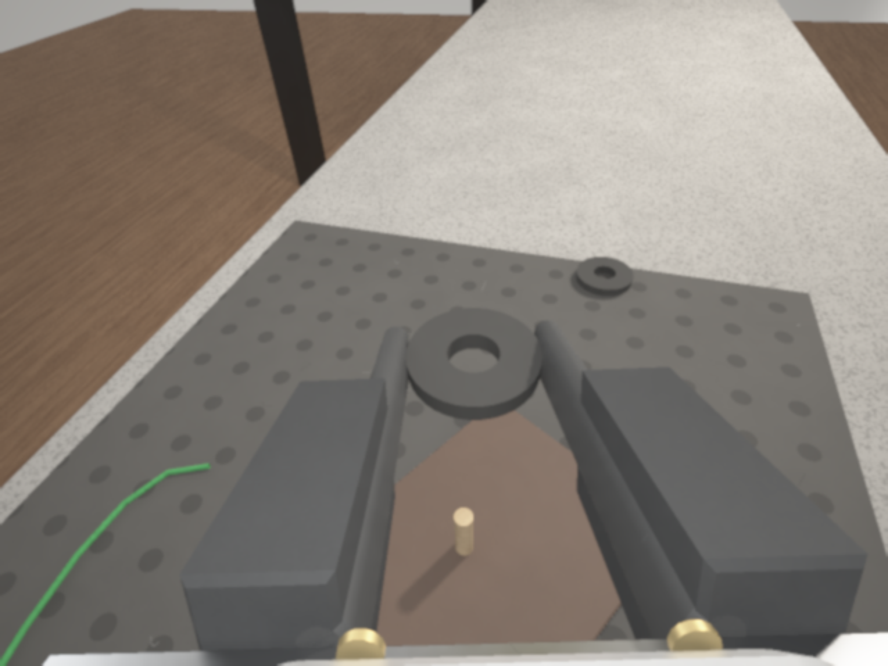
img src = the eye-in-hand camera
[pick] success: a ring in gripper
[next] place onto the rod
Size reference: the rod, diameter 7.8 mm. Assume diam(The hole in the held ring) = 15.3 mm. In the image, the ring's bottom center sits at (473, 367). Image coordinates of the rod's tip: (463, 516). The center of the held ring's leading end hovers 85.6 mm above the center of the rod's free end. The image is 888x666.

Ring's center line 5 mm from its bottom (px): (473, 355)
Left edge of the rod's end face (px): (453, 516)
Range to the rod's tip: 22.2 cm
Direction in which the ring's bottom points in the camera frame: [0.05, 0.72, 0.69]
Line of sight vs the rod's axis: 27 degrees
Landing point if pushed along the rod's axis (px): (473, 508)
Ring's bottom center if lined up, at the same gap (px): (460, 376)
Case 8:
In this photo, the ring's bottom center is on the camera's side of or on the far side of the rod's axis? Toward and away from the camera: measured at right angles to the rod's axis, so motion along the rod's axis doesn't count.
Far side
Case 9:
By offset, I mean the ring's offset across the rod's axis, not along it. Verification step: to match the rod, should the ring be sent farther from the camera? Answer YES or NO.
NO
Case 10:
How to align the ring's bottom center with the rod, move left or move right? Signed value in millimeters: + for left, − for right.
4.0
